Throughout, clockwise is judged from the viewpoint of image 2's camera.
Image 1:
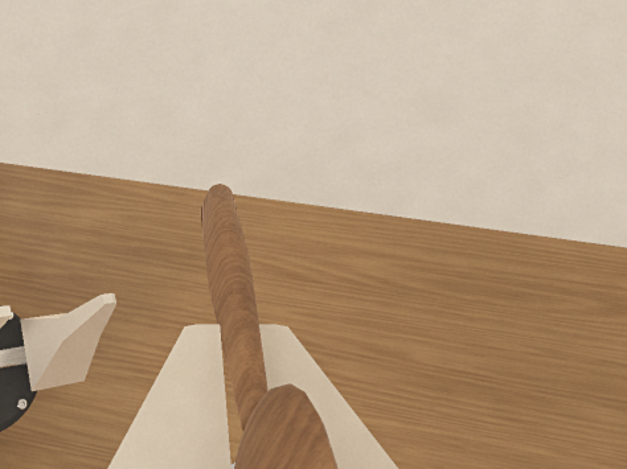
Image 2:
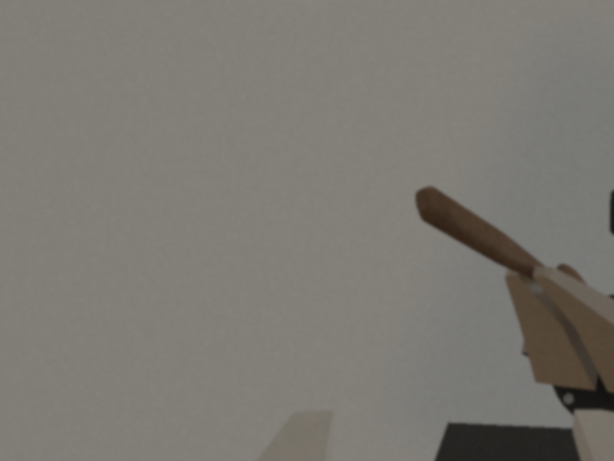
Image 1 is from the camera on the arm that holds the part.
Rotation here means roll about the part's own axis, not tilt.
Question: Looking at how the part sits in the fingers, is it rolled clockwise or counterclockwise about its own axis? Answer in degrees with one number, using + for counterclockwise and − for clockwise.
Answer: +21
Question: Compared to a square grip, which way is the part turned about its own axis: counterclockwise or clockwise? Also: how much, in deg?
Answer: Counterclockwise, 21°
